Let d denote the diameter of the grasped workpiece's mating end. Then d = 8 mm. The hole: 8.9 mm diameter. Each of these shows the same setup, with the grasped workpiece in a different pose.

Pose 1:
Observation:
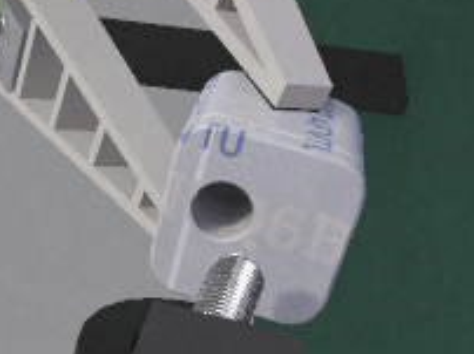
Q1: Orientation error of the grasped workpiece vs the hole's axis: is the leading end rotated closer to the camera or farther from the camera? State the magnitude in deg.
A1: 3° farther
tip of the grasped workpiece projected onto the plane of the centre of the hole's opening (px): [243, 251]

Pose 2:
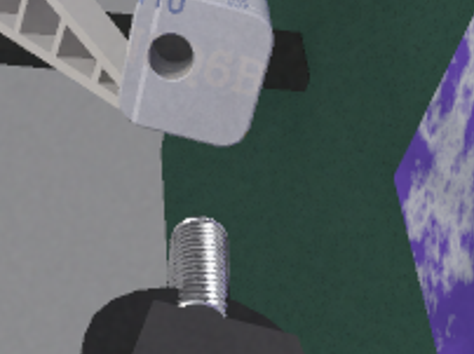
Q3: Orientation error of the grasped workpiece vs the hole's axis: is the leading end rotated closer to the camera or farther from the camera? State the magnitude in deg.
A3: 6° closer
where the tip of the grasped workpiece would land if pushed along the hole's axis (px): [209, 91]

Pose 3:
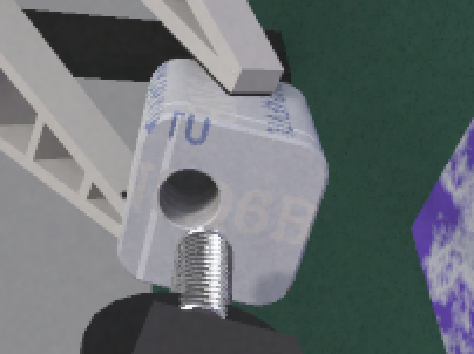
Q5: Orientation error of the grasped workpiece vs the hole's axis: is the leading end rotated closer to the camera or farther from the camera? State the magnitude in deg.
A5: 3° closer
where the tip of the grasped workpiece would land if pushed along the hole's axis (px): [204, 217]

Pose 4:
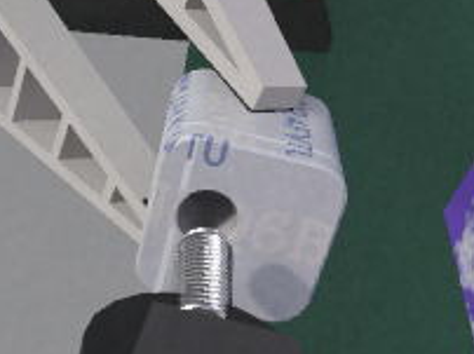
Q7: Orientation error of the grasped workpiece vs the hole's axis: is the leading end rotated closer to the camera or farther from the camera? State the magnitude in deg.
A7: 0°
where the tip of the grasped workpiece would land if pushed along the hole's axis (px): [207, 219]

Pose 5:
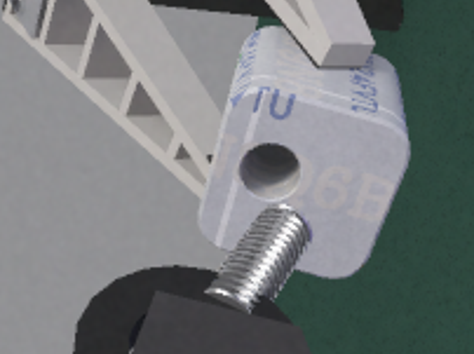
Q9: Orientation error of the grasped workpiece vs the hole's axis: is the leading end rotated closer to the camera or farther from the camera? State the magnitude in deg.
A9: 8° closer
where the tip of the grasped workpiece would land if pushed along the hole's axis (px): [291, 169]

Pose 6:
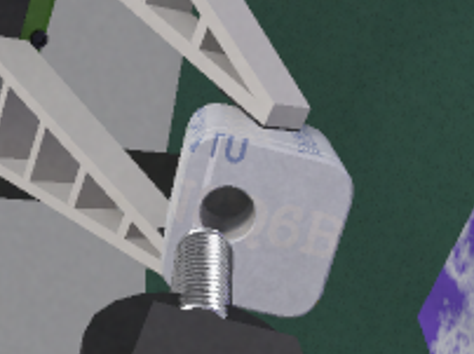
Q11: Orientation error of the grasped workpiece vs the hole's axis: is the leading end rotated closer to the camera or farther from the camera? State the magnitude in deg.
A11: 11° closer
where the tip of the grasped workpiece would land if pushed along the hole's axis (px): [204, 207]

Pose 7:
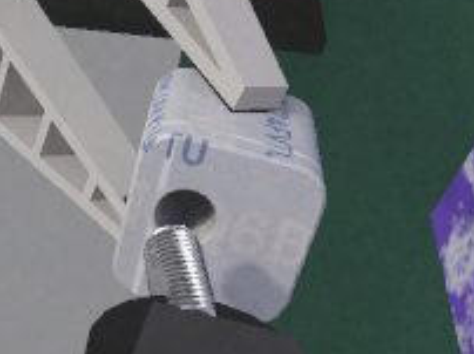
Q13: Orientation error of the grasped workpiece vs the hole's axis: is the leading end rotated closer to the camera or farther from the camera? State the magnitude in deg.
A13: 1° closer
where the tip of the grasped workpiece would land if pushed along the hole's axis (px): [176, 216]

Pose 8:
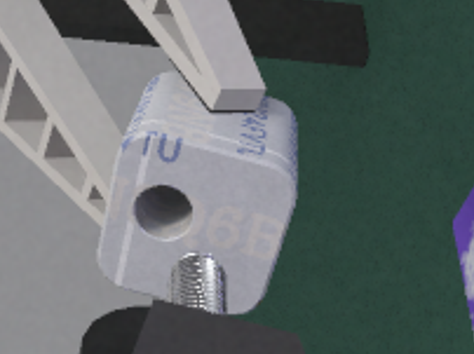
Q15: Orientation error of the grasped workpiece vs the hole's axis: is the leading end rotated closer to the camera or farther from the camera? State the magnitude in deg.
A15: 7° farther
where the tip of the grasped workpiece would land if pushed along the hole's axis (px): [207, 227]
